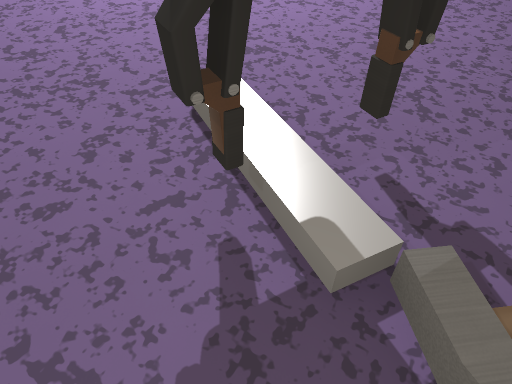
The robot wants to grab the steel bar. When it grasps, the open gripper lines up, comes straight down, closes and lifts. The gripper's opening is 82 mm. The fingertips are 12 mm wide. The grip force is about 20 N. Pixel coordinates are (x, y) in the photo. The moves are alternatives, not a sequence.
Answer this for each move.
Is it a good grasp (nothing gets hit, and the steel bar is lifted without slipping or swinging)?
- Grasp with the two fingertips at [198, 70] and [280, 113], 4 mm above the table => No.
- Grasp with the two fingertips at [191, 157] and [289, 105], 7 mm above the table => No.
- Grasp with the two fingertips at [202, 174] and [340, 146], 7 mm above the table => Yes.
